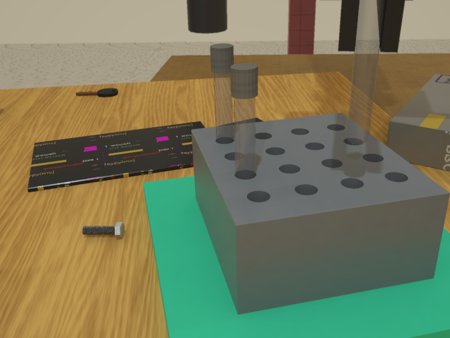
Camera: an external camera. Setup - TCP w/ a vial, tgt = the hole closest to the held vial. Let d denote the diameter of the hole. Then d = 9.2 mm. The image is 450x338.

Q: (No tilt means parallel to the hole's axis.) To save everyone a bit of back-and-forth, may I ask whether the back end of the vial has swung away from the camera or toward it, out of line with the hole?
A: Toward

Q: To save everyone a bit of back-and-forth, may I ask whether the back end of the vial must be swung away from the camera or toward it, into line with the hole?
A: Away

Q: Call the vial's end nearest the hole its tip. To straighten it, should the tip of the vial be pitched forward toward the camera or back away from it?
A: The tip should be pitched forward toward the camera.

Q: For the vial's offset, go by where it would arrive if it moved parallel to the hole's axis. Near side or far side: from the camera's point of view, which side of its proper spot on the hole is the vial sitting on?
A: Far side
